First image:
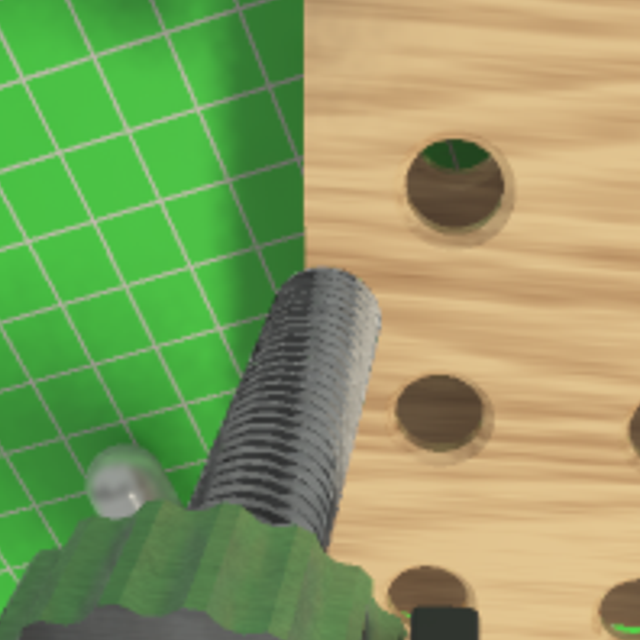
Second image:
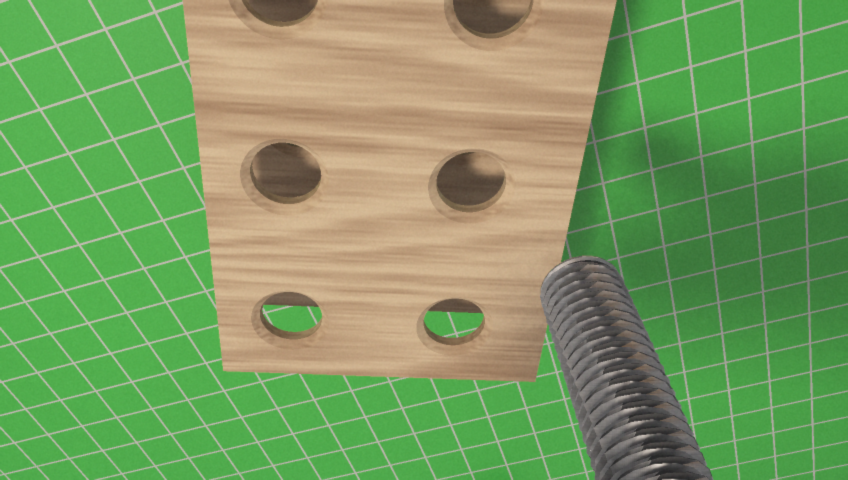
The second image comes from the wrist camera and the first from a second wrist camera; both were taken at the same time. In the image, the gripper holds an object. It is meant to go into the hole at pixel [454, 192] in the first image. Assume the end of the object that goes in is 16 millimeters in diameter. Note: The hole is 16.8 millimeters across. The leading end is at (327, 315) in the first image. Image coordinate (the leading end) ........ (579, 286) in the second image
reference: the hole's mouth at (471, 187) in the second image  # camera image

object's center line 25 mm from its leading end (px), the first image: (300, 400)
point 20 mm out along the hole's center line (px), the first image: (452, 238)
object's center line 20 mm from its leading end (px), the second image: (607, 360)
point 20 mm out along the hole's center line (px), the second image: (478, 234)
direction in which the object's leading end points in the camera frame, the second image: [-0.06, -0.57, 0.82]
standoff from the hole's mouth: 0.042 m
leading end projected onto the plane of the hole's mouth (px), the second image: (545, 176)
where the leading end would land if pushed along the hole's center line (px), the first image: (351, 206)

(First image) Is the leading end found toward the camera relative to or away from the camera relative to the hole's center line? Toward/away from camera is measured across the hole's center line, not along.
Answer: away

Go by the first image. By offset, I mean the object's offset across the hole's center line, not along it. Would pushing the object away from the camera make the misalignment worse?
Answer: Yes

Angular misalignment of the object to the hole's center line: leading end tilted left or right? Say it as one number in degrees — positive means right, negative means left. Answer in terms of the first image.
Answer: +3

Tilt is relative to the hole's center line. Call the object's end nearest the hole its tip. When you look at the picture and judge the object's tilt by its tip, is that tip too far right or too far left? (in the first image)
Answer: The tip is too far right.

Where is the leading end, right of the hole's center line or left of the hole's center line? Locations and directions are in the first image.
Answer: left
